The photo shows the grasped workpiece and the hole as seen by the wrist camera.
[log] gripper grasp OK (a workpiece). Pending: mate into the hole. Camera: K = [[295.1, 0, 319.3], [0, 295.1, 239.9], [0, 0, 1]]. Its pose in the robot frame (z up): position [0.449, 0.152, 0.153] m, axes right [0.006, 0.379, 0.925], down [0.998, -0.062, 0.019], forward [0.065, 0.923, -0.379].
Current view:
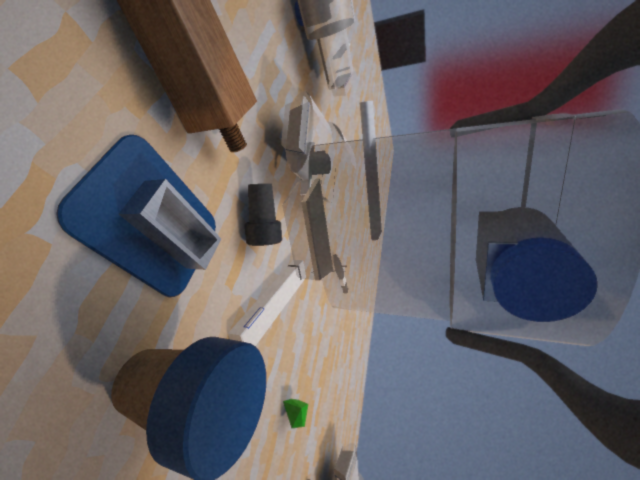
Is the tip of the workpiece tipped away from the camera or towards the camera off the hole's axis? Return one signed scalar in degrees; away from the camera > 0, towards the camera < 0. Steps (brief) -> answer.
If it were straight, the workpiece would be seen about 63° from end-on
It's seen about 63° from end-on
Its back end leans 63 - 63 = 0°
Answer: 0

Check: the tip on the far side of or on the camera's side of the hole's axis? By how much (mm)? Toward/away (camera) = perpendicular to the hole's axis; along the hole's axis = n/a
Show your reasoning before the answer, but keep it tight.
Tip at (297, 234), hole at (187, 228)
Gap along the axis ≈ 52.5 mm
Pushed straight in, it lands at (184, 233)
Its miss has a component of 3.0 px towards the camera
Scale that way ≈ 1.91 px/mm
Offset = 3.0 / 1.91 = 1.6 mm
Answer: camera's side, 1.6 mm

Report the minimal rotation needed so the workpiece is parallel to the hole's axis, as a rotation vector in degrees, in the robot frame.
[0, 0, 0]

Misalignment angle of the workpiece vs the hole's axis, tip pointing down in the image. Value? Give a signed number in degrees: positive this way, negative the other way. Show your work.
Tip at (297, 234)
50 mm back along its center line: (455, 236)
If it were straight, that would be at (455, 236)
The difference has a component of 0.4 px up in the image
At about 3.53 px/mm, that's 0.4 / 3.53 = 0.1 mm
Its back end leans asin(0.1 / 50) = 0° that way
Answer: 0

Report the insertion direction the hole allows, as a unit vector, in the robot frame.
[0.00, 0.00, -1.00]

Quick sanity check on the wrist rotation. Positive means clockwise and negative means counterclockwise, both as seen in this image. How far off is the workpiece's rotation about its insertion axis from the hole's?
30°

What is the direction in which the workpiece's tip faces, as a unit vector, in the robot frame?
[0.00, 0.00, -1.00]

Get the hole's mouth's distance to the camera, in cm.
13.6 cm
